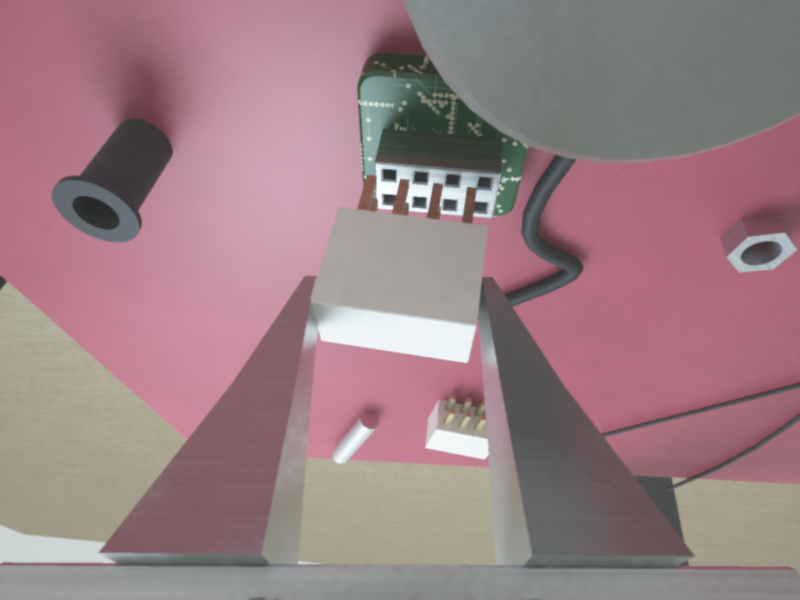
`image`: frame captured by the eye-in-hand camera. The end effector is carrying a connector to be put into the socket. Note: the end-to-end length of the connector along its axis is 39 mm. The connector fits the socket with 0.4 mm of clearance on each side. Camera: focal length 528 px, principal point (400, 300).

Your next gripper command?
Swing the connector's tail end 3° right and 7° towards the camera, pivoting on its leading end. Move the connector 3.5 mm right and 3.1 mm away from the camera. Then guide it straight in.

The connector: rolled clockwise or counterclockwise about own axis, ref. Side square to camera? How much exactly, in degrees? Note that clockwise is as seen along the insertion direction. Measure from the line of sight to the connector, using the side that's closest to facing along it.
7° counterclockwise

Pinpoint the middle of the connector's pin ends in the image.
(420, 196)

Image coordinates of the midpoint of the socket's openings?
(435, 192)

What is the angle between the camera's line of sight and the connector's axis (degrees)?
48

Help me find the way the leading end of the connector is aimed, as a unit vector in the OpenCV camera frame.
[0.17, -0.84, 0.51]

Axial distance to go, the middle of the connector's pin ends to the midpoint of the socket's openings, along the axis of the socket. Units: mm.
5.8 mm

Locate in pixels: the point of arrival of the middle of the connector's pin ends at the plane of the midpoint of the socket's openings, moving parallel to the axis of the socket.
(423, 180)

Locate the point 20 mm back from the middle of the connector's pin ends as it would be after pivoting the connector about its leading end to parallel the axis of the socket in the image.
(412, 255)
